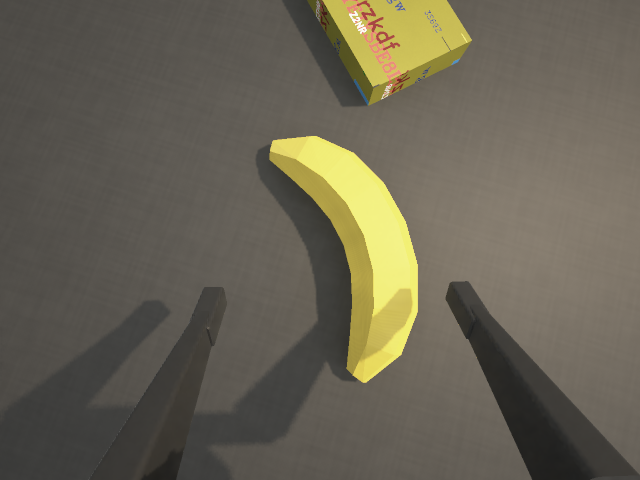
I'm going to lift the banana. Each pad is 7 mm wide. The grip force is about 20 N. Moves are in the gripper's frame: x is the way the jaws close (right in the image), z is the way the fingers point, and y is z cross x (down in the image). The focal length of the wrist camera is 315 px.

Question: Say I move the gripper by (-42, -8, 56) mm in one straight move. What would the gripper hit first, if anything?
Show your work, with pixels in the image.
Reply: Path of the gripper's tip: (337, 292) to (251, 211)
Height above the table: 43 mm to 5 mm
After 22 mm, a finger hits the banana at (406, 268).
Answer: The banana

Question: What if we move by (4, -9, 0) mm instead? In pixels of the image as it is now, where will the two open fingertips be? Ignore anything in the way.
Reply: (233, 277) and (463, 272)

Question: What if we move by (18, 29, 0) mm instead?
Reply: (276, 342) and (471, 336)

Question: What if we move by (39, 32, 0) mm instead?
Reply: (322, 346) and (514, 341)
